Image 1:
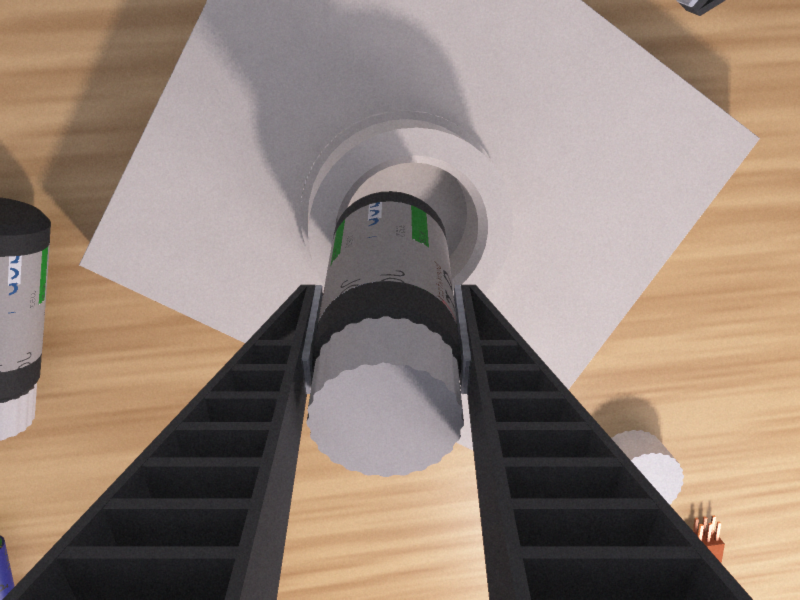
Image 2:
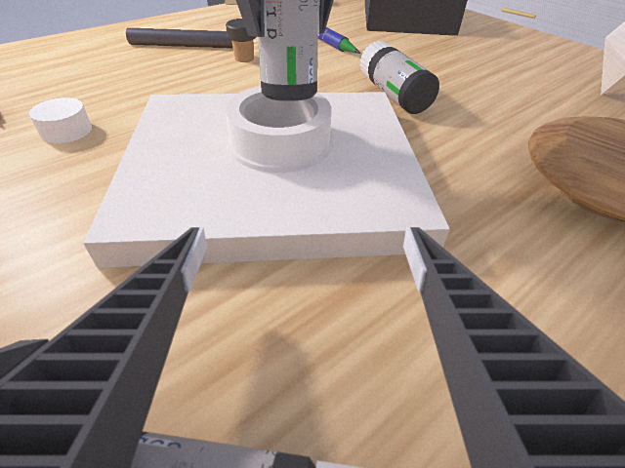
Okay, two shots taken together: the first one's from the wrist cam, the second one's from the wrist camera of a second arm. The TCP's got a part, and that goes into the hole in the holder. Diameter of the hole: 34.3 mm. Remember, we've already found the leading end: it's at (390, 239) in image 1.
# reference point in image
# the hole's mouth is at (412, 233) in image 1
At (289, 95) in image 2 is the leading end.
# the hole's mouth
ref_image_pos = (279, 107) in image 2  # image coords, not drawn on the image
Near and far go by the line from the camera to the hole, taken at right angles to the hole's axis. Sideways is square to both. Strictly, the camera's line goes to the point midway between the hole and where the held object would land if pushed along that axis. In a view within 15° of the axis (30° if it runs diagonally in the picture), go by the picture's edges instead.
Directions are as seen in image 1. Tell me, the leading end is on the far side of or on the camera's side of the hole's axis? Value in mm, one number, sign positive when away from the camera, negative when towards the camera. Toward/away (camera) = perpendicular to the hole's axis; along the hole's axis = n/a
-2.6
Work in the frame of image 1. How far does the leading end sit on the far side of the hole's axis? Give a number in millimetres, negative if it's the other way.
-2.6
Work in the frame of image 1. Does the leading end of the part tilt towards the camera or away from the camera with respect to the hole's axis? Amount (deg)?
towards, 8.1 degrees
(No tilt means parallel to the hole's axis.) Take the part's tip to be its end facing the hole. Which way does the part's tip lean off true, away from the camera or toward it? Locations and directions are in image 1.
Toward
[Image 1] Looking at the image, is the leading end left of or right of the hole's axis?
left
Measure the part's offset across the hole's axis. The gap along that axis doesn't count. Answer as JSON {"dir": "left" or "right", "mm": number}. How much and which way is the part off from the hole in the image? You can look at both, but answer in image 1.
{"dir": "left", "mm": 5.5}
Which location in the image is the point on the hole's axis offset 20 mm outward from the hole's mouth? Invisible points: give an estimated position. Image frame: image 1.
(425, 259)
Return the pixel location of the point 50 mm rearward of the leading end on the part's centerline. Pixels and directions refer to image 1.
(386, 375)
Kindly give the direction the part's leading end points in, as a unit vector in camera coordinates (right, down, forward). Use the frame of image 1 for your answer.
[0.00, -0.56, 0.83]
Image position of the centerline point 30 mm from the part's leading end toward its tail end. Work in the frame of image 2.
(287, 25)
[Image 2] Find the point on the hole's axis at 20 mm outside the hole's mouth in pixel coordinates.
(277, 65)
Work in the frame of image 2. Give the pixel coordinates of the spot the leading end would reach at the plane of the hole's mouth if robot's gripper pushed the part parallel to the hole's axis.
(289, 104)
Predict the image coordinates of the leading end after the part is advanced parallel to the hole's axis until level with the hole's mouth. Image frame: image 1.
(388, 233)
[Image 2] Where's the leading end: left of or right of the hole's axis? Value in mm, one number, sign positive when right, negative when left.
5.2
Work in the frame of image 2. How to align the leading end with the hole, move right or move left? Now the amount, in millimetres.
left, 5.2 mm
